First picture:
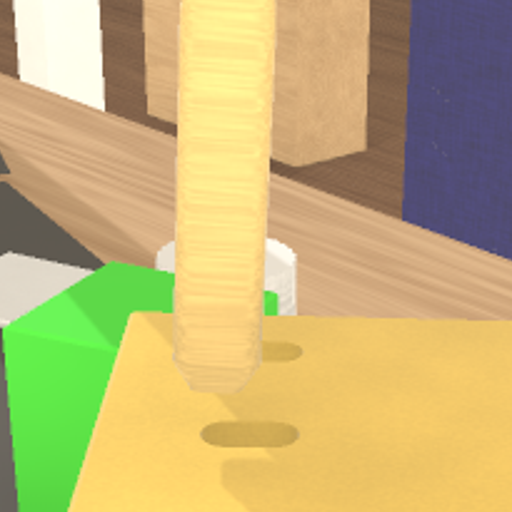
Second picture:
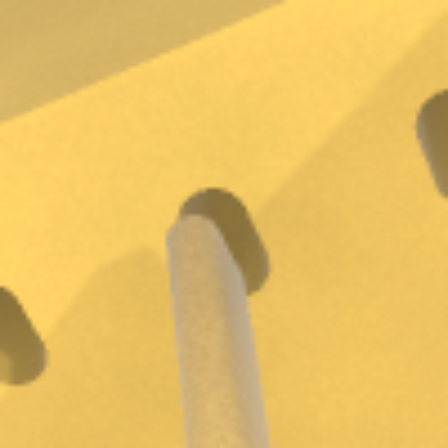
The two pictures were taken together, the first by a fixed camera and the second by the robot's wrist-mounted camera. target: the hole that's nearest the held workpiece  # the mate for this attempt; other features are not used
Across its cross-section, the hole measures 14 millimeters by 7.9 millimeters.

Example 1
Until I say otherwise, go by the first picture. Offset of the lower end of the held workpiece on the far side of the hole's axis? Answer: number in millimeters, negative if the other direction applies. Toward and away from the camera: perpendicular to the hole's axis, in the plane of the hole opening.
0
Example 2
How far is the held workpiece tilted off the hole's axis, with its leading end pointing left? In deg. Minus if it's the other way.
3
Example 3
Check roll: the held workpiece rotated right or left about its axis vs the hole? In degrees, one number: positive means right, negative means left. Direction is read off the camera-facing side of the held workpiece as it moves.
0
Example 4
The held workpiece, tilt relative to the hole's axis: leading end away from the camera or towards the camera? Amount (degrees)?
towards, 2°
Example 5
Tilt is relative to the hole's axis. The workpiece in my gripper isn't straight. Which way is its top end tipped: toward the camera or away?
Away from the camera.
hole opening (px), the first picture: (250, 434)
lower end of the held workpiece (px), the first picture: (216, 387)
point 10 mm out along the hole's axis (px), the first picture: (249, 371)
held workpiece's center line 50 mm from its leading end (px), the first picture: (227, 25)
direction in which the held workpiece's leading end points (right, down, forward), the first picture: [-0.11, 0.90, 0.42]
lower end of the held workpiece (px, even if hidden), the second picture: (203, 244)
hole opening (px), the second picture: (224, 244)
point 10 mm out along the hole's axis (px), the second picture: (227, 288)
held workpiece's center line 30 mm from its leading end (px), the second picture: (223, 402)
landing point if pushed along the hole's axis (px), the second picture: (202, 211)
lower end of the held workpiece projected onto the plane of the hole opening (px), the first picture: (216, 435)
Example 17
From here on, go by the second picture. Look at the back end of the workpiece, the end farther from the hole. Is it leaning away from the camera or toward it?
Away
